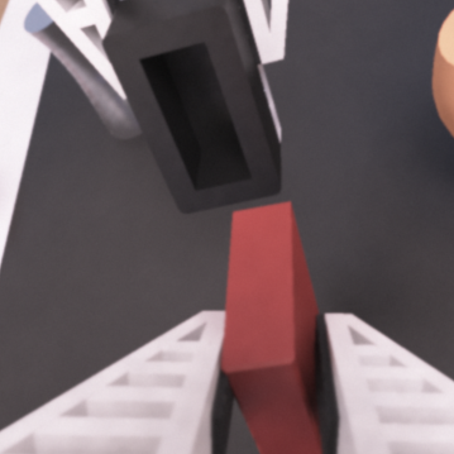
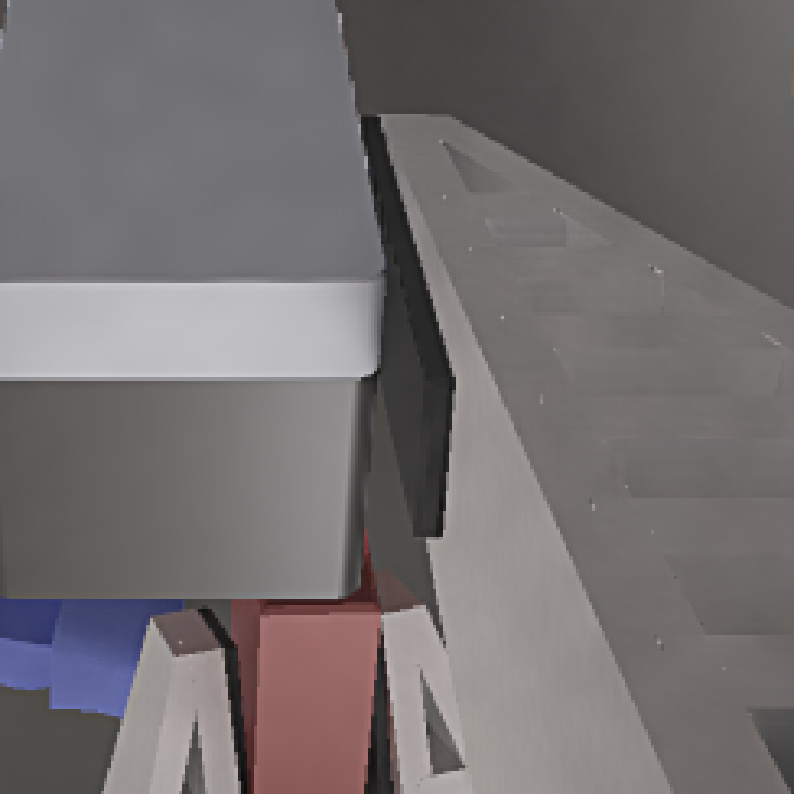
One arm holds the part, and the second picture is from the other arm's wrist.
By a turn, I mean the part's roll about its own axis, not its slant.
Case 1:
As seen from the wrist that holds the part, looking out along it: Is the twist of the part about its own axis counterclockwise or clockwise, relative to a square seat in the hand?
counterclockwise
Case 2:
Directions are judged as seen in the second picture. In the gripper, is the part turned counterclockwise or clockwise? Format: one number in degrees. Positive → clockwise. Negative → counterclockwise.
13
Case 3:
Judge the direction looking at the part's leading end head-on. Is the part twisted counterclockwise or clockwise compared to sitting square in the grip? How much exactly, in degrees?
clockwise, 13°
